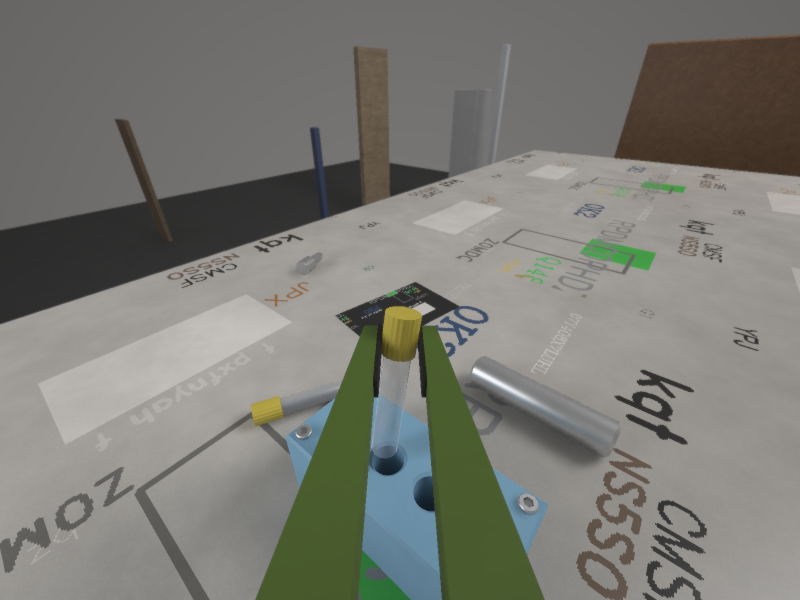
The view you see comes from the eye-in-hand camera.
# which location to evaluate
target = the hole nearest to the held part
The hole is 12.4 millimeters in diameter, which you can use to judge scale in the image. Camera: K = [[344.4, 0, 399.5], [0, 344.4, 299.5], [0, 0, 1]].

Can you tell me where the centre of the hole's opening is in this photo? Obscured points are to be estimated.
(388, 458)

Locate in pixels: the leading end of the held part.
(383, 449)

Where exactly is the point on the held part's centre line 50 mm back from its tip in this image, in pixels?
(401, 327)

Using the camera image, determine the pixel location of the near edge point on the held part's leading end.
(384, 458)

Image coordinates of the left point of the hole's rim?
(371, 459)

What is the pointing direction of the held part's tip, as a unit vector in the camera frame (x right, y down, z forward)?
[-0.13, 0.94, 0.32]

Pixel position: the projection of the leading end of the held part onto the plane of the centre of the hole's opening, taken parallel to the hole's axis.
(384, 456)

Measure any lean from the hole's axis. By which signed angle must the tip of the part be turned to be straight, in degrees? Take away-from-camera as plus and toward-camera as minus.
+12.7°

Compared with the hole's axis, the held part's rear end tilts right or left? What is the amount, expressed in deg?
Right, 8.4 degrees

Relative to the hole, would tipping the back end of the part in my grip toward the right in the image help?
No

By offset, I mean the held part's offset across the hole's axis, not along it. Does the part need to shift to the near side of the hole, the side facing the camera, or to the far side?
near

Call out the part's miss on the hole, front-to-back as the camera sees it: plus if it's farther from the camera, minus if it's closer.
+0.6 mm

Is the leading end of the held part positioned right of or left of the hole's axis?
Left
